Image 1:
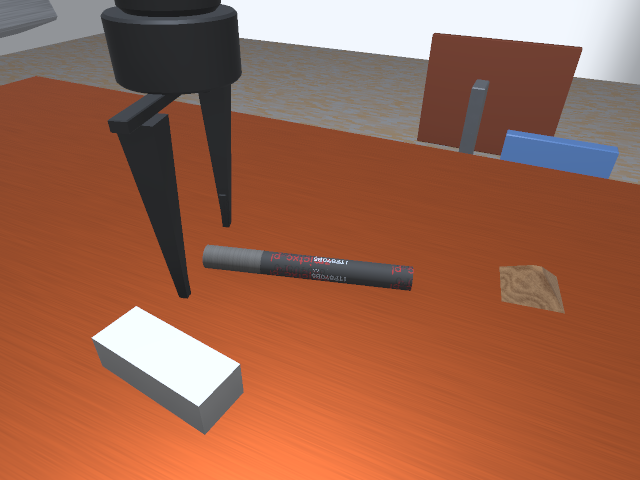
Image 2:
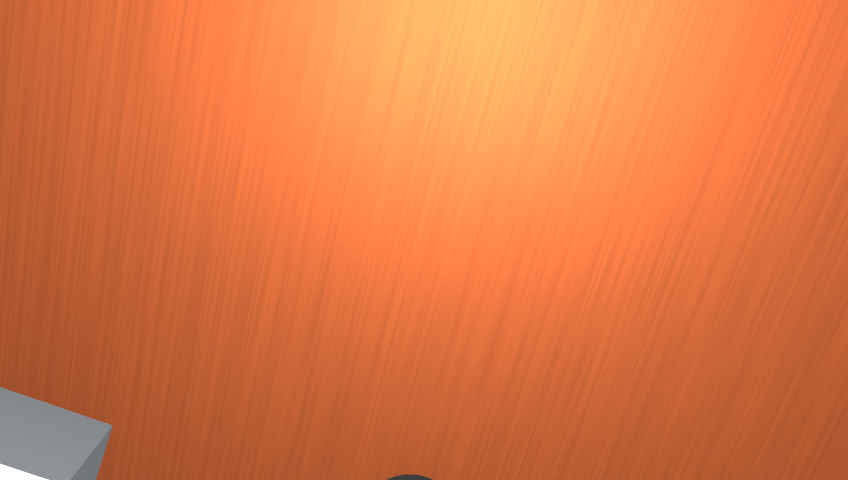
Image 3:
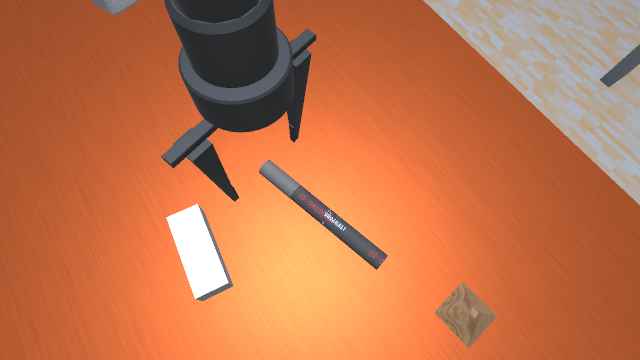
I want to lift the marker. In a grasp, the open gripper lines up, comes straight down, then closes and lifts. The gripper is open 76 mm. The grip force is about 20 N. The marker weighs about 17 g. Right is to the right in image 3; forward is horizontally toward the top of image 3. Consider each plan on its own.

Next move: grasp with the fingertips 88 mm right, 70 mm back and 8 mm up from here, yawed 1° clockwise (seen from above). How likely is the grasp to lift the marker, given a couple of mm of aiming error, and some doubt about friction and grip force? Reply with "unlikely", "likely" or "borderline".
unlikely

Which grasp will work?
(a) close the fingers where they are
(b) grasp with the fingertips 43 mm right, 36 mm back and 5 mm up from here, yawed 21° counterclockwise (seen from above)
(a)

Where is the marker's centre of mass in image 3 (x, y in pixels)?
(320, 212)

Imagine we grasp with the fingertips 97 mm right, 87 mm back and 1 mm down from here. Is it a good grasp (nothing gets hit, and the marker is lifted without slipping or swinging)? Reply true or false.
true

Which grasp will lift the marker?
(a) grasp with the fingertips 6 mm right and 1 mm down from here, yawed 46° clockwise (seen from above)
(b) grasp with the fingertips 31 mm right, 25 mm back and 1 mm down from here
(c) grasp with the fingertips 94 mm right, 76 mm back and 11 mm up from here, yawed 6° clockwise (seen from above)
(b)

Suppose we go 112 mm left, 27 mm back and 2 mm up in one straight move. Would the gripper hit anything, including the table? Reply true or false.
true

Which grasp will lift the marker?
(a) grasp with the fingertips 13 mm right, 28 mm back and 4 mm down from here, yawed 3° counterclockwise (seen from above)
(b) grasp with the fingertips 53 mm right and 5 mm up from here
(a)

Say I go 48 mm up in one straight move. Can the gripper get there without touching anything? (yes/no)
yes

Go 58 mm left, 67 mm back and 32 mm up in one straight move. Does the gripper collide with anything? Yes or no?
Yes

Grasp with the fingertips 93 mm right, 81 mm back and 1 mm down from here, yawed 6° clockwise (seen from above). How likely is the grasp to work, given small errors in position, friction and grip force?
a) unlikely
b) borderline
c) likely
c

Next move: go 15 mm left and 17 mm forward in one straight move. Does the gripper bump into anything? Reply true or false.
false

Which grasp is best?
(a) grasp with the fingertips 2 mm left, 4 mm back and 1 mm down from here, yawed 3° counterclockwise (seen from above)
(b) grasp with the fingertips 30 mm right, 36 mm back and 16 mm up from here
(a)

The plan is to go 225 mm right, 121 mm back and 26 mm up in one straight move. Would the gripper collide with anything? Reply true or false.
false
